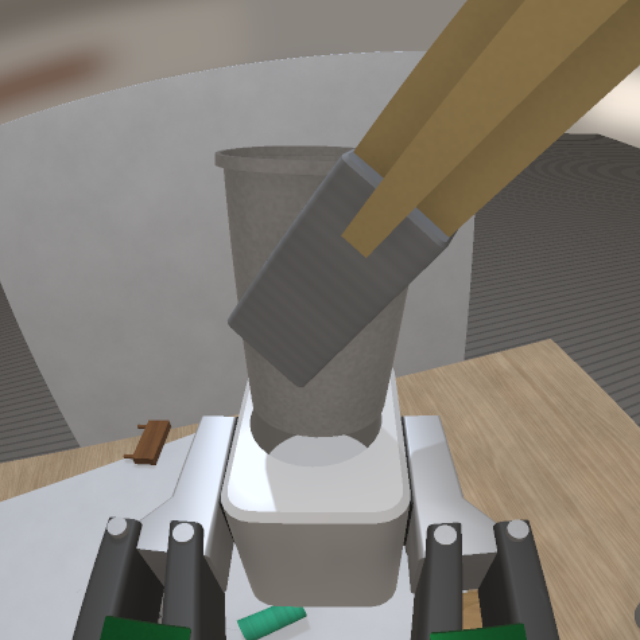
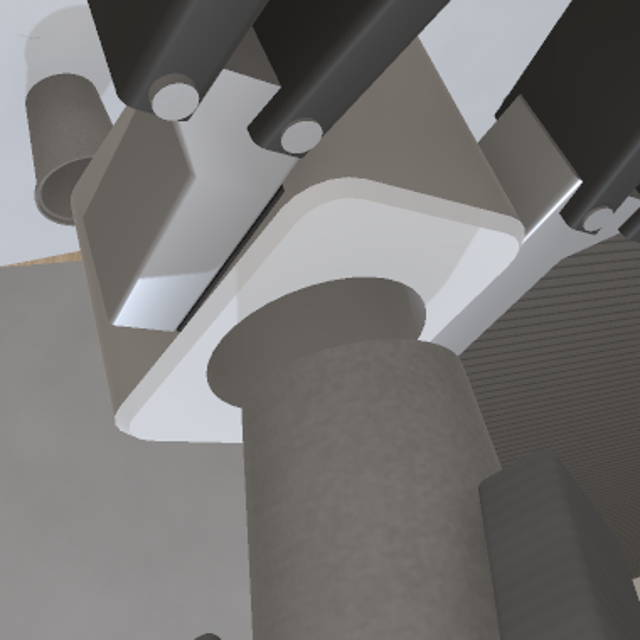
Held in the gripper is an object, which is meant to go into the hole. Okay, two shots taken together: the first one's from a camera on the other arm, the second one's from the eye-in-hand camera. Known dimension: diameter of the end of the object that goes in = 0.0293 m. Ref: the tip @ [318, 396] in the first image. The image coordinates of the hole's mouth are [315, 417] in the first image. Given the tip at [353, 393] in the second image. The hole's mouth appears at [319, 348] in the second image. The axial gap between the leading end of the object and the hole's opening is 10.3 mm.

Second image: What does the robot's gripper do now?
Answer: Swing the object's back end 8° to the right and 3° toward the viewer, pivoting on its tip. Shift the object 2.3 mm to the left and 4.0 mm away from the viewer. Then slide it straight in.
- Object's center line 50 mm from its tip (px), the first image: [326, 162]
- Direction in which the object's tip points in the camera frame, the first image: [-0.05, 0.89, 0.45]
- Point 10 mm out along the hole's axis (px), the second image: [341, 410]
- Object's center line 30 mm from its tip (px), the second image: [403, 634]
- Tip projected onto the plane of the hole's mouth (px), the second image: [329, 329]
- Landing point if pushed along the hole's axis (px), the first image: [320, 429]
